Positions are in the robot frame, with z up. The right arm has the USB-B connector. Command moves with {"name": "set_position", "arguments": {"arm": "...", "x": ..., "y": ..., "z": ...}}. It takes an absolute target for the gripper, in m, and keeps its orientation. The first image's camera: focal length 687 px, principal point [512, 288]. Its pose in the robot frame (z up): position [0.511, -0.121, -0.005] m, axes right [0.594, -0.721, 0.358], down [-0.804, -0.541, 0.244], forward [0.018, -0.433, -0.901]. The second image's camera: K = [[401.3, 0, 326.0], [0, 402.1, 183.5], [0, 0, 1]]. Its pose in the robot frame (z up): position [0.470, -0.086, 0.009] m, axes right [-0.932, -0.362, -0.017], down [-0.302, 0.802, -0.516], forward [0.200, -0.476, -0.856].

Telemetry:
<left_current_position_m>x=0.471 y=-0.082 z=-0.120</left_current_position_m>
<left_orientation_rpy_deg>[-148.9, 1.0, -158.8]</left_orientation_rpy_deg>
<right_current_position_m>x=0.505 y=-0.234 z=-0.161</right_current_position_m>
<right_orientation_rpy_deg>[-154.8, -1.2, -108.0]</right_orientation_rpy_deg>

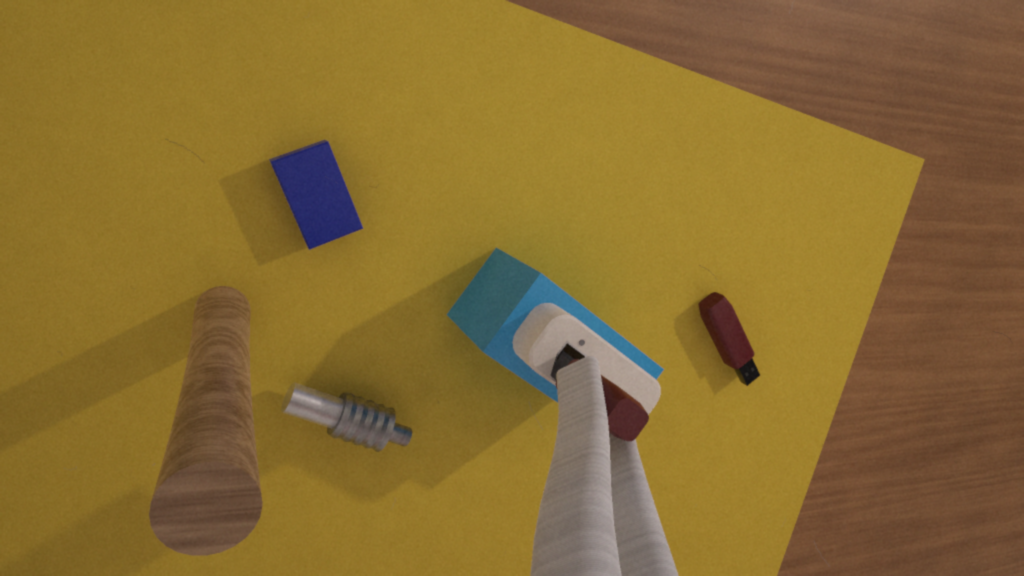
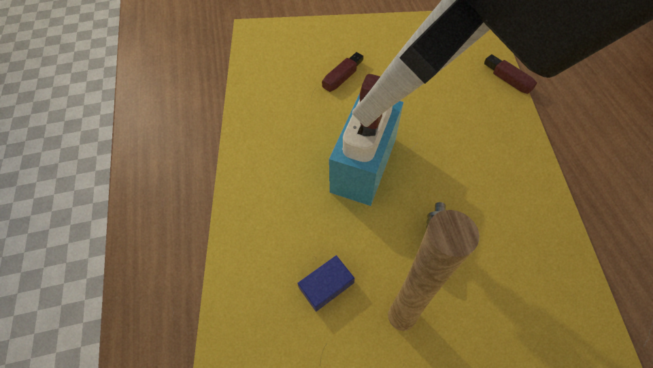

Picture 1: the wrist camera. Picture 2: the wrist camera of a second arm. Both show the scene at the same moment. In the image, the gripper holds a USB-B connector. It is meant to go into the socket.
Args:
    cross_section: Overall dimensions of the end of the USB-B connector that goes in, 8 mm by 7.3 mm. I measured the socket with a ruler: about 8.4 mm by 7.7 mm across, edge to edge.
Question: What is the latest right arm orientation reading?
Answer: [-154.8, -1.2, -108.0]
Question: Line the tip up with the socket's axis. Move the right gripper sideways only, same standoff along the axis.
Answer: {"name": "set_position", "arguments": {"arm": "right", "x": 0.509, "y": -0.234, "z": -0.161}}
